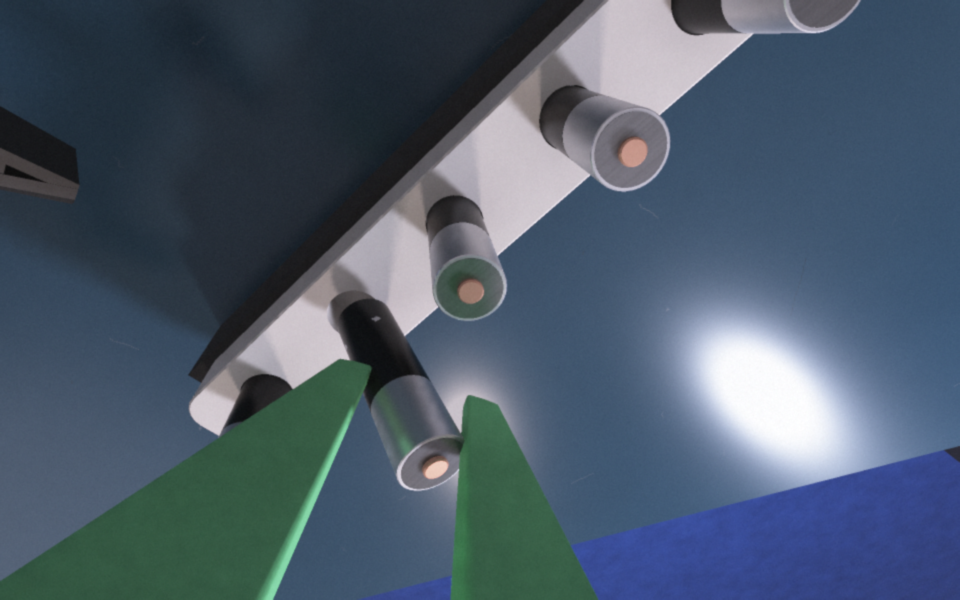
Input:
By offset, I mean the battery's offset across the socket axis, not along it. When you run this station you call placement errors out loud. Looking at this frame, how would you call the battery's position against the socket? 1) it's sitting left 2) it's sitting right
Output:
2

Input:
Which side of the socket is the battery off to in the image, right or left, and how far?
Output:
Right, 2.8 mm

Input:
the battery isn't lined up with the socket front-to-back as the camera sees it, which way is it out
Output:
forward, toward the camera

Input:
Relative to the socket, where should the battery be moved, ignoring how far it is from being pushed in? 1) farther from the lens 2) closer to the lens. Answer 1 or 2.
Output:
1

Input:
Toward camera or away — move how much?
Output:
2.2 mm away from the camera.

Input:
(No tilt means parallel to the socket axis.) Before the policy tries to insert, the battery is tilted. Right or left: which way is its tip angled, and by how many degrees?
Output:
Left, 20 degrees

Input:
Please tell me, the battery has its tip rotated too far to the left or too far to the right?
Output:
Too far to the left.
